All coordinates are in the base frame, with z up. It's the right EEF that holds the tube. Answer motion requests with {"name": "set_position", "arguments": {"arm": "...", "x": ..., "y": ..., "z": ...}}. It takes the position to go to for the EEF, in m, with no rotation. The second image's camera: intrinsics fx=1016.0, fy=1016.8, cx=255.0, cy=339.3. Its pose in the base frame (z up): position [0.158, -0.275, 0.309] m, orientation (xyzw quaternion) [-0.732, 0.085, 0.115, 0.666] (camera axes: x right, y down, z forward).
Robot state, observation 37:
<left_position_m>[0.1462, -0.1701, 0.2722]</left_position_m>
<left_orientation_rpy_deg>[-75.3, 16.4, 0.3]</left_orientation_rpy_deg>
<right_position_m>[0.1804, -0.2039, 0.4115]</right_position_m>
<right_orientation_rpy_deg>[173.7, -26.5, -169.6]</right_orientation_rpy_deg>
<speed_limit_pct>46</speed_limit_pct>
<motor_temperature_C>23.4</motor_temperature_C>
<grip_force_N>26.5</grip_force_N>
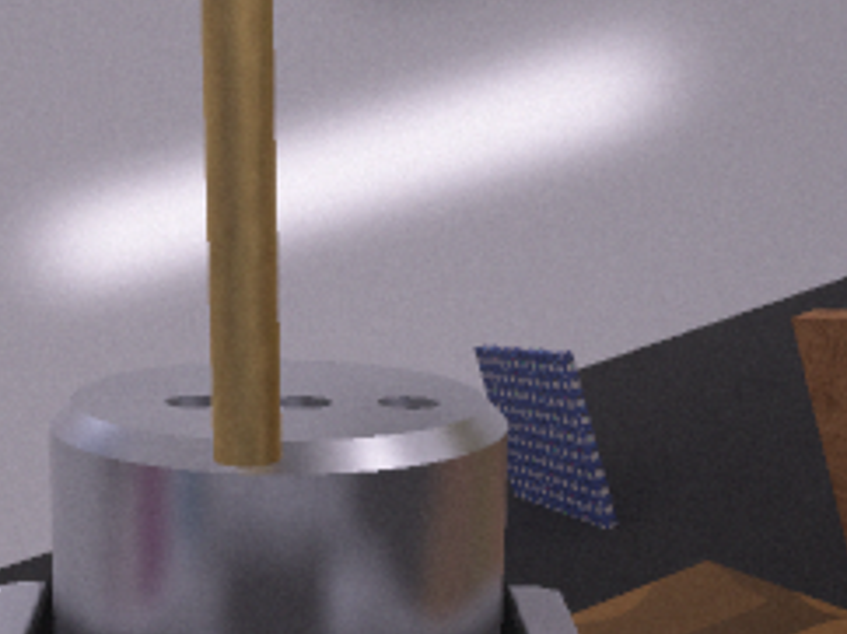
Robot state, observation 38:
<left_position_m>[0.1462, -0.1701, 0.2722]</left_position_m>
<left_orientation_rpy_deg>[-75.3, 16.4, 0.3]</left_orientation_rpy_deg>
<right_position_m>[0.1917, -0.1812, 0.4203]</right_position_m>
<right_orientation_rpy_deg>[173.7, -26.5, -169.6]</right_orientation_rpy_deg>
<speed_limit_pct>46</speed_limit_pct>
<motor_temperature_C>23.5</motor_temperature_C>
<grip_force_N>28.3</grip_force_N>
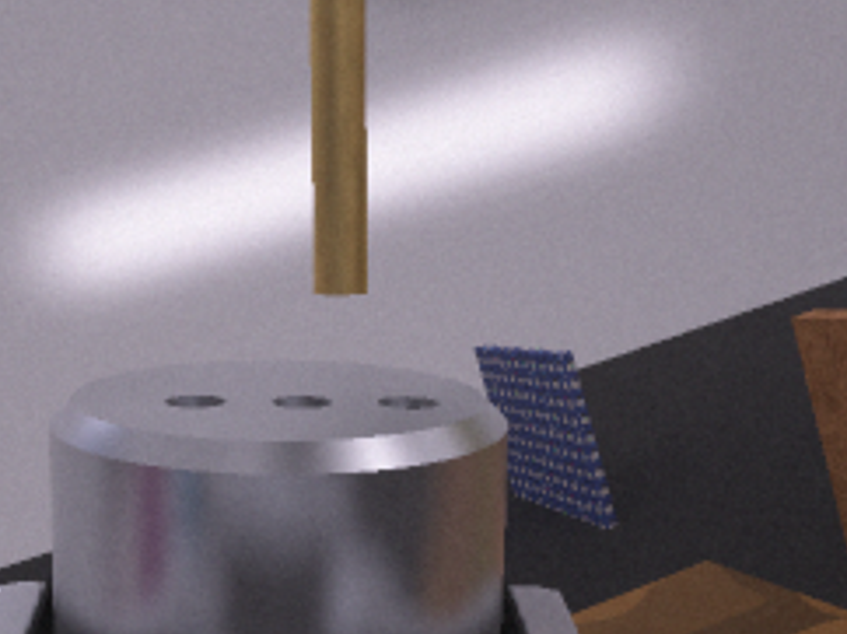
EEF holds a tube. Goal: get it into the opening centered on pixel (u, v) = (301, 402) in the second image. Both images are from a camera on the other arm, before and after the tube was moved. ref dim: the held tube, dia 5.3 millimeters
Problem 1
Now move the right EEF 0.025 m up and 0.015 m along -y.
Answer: {"name": "set_position", "arguments": {"arm": "right", "x": 0.1917, "y": -0.1962, "z": 0.4453}}
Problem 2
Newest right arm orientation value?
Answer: [173.7, -26.5, -169.6]
